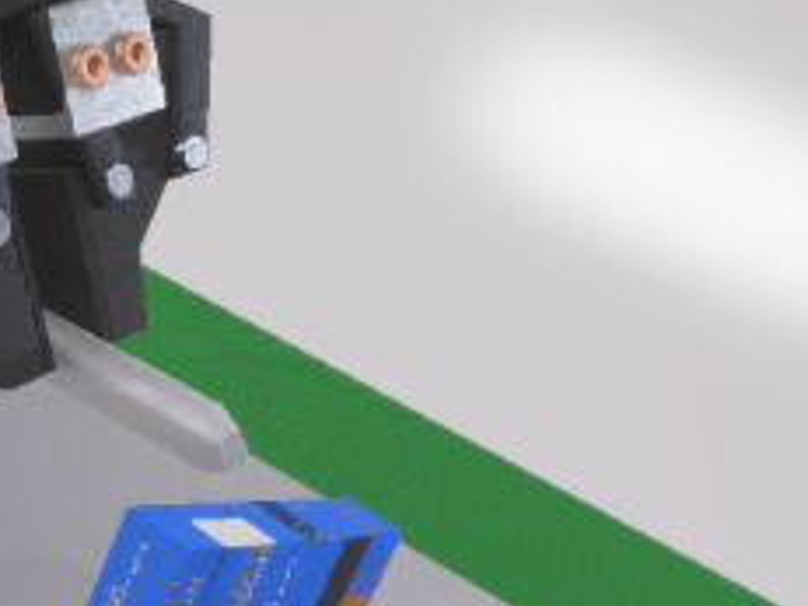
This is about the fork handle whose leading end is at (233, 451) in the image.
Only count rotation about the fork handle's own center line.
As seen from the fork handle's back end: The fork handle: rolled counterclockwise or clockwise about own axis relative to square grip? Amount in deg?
26.9 degrees clockwise
